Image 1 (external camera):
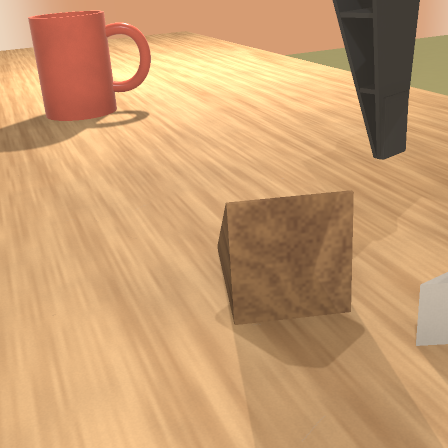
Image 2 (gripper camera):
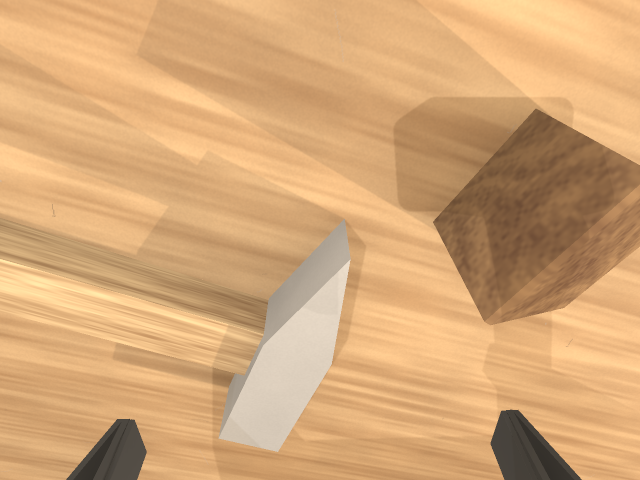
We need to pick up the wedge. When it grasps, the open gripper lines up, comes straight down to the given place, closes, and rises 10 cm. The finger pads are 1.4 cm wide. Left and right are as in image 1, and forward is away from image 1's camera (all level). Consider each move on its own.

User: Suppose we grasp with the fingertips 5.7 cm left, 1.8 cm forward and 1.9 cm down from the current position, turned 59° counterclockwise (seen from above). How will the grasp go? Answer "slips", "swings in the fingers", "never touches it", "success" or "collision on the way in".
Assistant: success

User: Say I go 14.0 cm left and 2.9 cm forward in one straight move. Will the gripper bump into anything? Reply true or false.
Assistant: false

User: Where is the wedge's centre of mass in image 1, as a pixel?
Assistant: (280, 252)

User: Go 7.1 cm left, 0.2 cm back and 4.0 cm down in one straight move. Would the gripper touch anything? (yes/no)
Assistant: yes

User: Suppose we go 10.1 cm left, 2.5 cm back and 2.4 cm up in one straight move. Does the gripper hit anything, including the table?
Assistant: No
